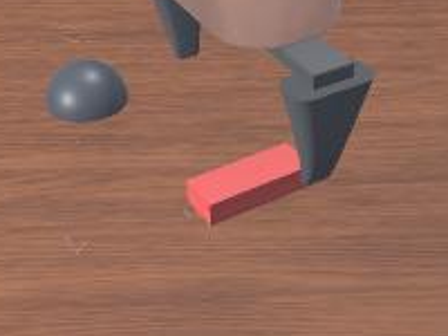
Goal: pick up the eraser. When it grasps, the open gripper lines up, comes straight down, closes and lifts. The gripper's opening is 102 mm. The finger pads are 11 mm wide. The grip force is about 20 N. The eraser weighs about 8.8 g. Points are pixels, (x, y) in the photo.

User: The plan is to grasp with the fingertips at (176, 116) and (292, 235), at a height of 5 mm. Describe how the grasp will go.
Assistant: It's held firmly, and lifts cleanly.
